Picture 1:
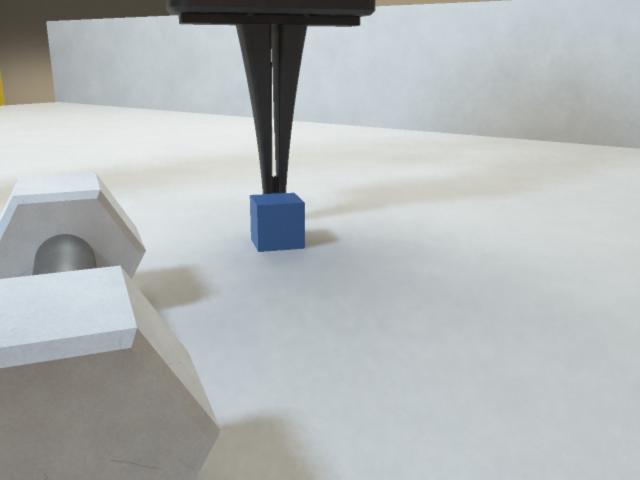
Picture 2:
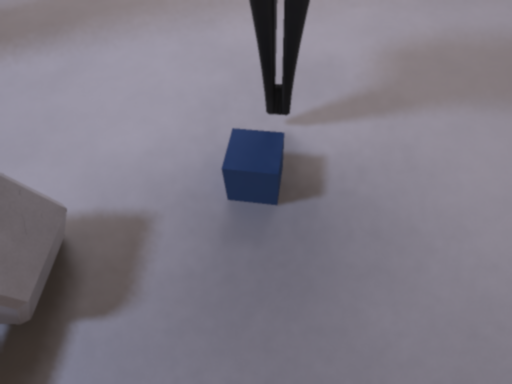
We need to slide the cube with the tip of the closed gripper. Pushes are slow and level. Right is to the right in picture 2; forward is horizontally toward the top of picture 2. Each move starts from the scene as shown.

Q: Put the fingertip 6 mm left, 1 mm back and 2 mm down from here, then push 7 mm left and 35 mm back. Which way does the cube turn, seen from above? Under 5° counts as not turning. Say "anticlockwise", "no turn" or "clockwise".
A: no turn

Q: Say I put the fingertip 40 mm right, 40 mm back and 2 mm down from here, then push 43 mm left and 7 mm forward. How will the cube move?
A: It slides, and turns counterclockwise by about 25° (seen from above).

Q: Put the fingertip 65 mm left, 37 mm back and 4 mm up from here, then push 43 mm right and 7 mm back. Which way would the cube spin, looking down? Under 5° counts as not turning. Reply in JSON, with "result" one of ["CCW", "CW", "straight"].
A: {"result": "straight"}

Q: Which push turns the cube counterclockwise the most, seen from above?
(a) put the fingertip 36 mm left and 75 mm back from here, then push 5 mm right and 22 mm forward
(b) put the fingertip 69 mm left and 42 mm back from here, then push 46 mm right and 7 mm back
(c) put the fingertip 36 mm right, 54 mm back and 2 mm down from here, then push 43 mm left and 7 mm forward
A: (b)

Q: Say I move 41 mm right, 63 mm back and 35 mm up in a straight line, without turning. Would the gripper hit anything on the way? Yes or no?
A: No

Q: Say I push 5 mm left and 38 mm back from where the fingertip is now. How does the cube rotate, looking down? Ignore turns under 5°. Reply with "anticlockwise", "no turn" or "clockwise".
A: clockwise
